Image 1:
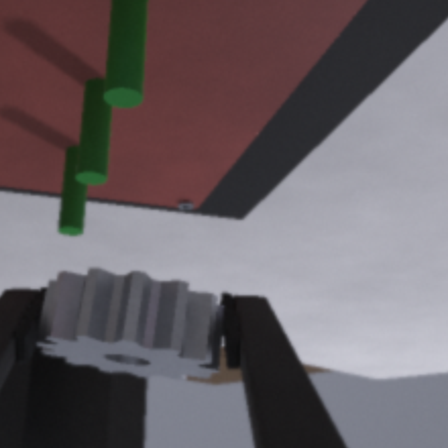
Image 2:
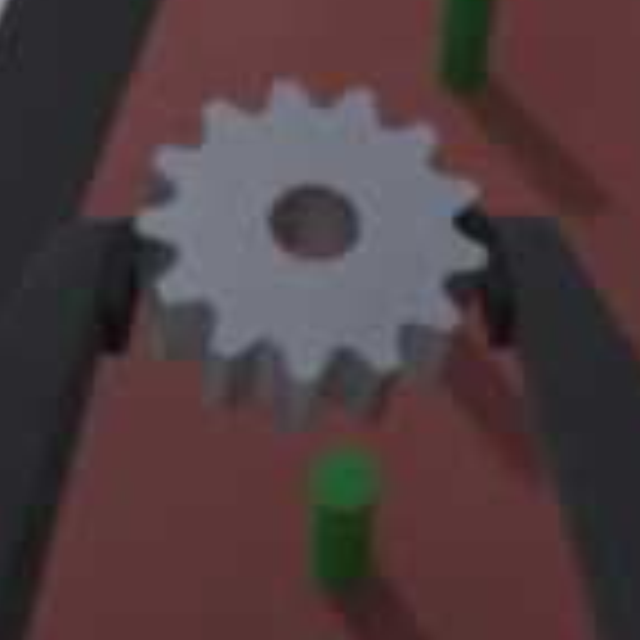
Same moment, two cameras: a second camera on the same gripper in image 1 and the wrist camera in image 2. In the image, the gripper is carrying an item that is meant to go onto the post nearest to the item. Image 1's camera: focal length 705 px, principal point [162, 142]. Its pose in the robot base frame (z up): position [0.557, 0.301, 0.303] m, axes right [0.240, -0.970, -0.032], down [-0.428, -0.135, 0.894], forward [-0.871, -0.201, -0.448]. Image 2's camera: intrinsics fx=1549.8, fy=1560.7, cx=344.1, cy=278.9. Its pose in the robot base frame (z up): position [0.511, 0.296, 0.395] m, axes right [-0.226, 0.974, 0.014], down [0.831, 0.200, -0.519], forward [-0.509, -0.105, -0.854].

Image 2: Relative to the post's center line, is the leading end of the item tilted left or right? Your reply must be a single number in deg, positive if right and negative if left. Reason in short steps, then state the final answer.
Leading end at [303, 284]
10 mm back along its center line: [314, 225]
If it were straight, that would be at [302, 224]
The difference has a component of 12.0 px right
At about 11.59 px/mm, that's 12.0 / 11.59 = 1.0 mm
Its rear end leans asin(1.0 / 10) = 6° that way, so its leading end points left
So: -6

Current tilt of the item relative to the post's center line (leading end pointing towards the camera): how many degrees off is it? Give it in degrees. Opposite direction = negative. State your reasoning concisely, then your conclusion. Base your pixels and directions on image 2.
If it were straight, the item would be seen about 31° from end-on
It's seen about 31° from end-on
Its rear end leans 31 - 31 = 0°
So: 0

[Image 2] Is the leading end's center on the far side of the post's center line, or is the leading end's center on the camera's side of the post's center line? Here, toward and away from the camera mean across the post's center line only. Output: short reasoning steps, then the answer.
Image 2: leading end at [303, 284], post at [344, 478]
Image 1: leading end at [136, 297], post at [123, 98]
Let g be the gap along the axis, d the offset away from image 2's camera, and s the offset to the right in image 2
s ≈ -4.3 mm
In image 2 it looks 17.5 mm out along the axis: 0.41 g + 0.91 d + 0.03 s = 17.5
In image 1 it looks 33.6 mm out along the axis: 0.87 g + 0.5 d + 0.03 s = 33.6
Solving: g = 37.3 mm, d = 2.6 mm
So: Far side
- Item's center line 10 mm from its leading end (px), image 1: [127, 356]
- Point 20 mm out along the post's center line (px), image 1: [116, 195]
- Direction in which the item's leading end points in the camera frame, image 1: [0.13, -0.88, 0.46]
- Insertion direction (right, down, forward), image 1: [0.03, -0.89, 0.45]
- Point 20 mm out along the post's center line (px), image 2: [347, 396]
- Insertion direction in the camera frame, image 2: [-0.01, 0.52, 0.85]
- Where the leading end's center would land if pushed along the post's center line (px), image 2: [306, 457]
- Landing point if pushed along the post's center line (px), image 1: [145, 105]

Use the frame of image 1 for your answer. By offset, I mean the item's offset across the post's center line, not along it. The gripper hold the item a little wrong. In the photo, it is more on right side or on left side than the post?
Right side

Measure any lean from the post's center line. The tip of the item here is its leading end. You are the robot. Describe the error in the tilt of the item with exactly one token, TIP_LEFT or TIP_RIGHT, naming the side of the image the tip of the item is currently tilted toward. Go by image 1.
TIP_RIGHT

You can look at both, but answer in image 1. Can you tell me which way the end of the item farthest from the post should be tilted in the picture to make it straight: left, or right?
Right
